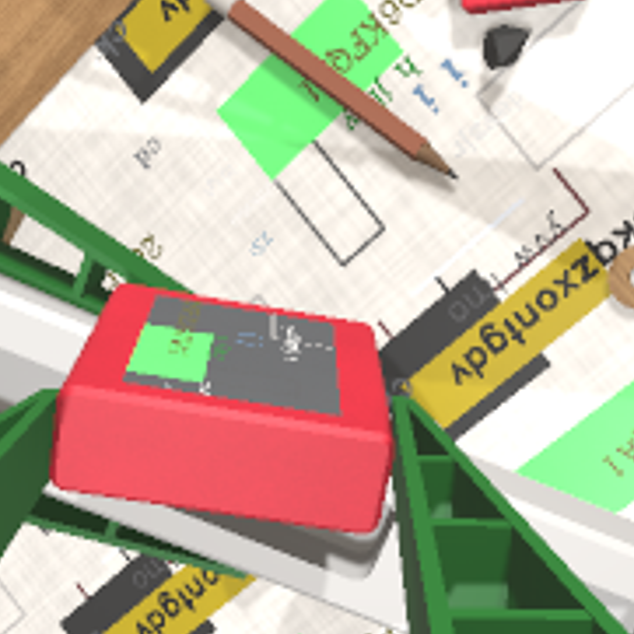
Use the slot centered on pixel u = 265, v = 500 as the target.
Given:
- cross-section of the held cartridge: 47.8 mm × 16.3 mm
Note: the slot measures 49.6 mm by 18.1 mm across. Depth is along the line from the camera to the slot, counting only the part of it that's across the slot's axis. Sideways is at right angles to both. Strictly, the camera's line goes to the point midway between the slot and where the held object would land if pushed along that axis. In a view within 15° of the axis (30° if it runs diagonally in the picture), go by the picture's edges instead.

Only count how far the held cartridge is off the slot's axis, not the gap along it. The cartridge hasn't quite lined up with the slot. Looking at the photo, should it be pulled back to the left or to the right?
It should be pulled back to the right.

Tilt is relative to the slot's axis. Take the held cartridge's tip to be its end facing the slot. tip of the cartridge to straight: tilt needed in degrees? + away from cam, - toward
+2°

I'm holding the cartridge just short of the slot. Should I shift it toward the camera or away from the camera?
I should shift it away from the camera.

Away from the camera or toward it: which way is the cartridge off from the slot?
toward

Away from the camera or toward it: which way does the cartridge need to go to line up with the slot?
away

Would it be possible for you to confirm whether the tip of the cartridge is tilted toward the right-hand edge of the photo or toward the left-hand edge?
It is tilted toward the left-hand edge.

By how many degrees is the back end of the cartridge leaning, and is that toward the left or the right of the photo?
7°, toward the right.

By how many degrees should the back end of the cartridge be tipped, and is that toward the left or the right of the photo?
7°, toward the left.

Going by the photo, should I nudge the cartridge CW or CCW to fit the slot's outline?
Nudge it 12° CW.

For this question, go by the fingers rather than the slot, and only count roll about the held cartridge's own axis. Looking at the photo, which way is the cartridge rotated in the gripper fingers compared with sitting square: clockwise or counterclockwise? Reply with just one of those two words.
clockwise
